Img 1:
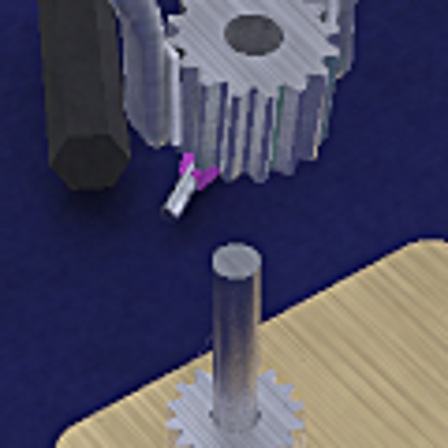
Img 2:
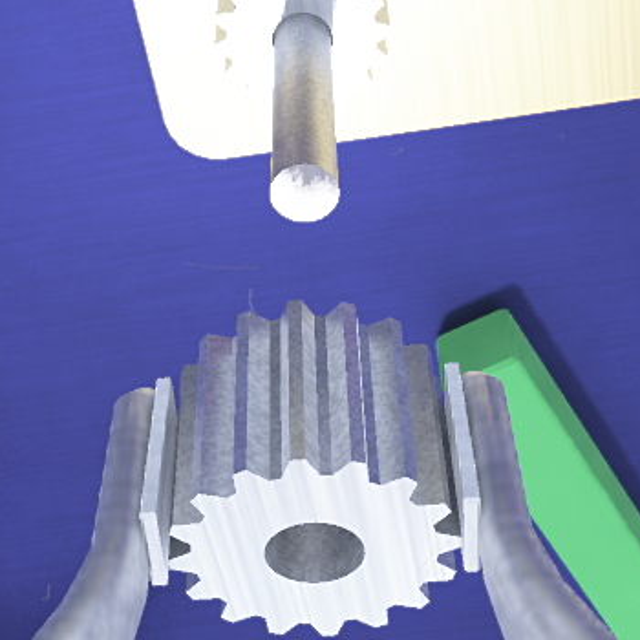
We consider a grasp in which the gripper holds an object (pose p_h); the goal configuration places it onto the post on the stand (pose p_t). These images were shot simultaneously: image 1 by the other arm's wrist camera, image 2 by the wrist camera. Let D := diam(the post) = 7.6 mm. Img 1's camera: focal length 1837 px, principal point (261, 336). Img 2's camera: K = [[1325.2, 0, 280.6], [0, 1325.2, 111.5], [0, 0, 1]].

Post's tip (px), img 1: (236, 261)
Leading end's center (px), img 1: (244, 120)
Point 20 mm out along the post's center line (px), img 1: (236, 165)
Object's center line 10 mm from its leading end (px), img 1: (249, 71)
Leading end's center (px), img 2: (310, 393)
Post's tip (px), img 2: (304, 193)
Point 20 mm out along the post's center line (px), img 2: (306, 307)
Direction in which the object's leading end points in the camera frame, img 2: [0.00, -0.60, 0.80]
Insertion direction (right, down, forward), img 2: [0.01, -0.50, 0.86]
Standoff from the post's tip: 30 mm
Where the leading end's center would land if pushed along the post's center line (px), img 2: (306, 207)
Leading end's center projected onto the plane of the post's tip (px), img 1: (243, 268)
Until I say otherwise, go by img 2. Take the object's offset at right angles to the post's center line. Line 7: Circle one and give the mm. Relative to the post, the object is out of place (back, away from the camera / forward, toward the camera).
Back, away from the camera, 2 mm
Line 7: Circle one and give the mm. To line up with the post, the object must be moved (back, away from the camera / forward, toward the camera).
Forward, toward the camera, 2 mm
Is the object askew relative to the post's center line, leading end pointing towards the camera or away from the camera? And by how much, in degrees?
7 degrees towards
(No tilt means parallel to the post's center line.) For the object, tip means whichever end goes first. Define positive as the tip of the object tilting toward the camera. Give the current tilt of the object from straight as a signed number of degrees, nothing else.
7
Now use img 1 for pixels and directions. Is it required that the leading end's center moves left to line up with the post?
Yes
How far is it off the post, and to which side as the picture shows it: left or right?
1 mm to the right
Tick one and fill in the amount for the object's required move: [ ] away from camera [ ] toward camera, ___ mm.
Away from camera, 2 mm
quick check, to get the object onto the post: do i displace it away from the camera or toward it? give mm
away from the camera, 2 mm
